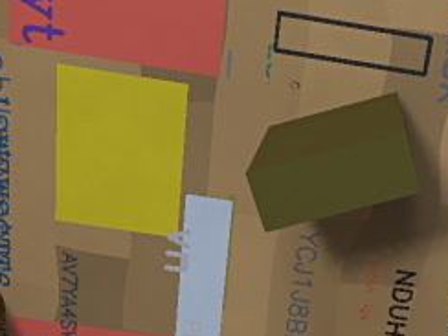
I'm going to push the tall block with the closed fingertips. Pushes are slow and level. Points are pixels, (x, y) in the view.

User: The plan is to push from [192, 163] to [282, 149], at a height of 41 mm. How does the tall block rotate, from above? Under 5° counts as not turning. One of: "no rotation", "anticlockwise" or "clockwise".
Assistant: clockwise
